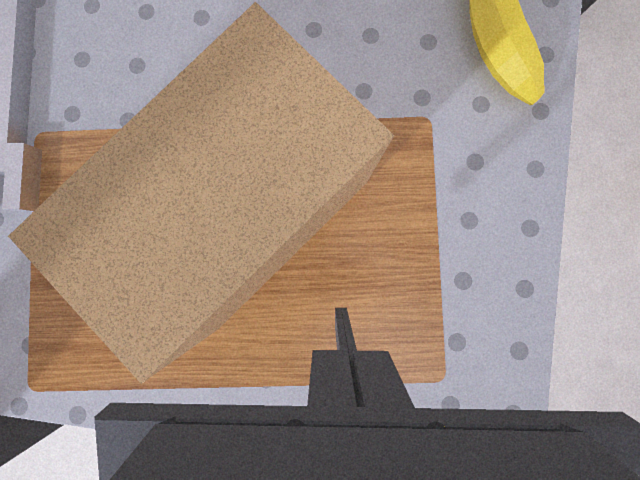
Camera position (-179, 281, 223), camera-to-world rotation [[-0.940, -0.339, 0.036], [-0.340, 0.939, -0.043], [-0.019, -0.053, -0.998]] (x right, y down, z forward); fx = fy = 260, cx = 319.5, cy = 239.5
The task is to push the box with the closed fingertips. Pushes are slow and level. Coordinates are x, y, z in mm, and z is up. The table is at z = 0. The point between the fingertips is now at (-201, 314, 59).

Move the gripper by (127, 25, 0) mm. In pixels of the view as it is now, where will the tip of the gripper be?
(138, 284)

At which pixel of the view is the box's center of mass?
(232, 203)

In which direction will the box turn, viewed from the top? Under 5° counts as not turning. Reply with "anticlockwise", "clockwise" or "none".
clockwise

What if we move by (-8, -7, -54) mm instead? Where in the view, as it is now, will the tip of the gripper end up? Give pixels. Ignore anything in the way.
(348, 295)

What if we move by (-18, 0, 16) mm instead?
(373, 334)

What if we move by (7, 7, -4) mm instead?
(326, 321)

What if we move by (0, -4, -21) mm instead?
(340, 303)

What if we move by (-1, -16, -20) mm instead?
(347, 287)

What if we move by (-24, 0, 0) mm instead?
(376, 329)

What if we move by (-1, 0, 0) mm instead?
(341, 316)
